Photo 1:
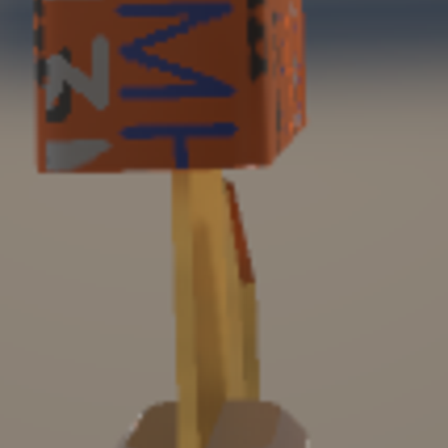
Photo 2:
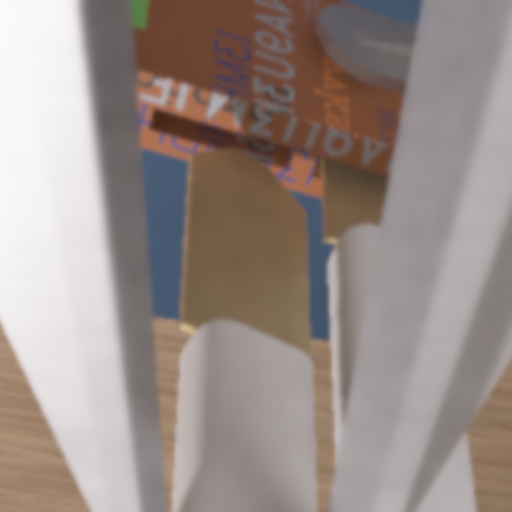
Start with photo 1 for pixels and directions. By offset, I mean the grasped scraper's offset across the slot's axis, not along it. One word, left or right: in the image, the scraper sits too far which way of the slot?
left
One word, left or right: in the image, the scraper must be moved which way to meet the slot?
right
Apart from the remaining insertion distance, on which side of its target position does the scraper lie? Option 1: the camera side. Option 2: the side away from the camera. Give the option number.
1
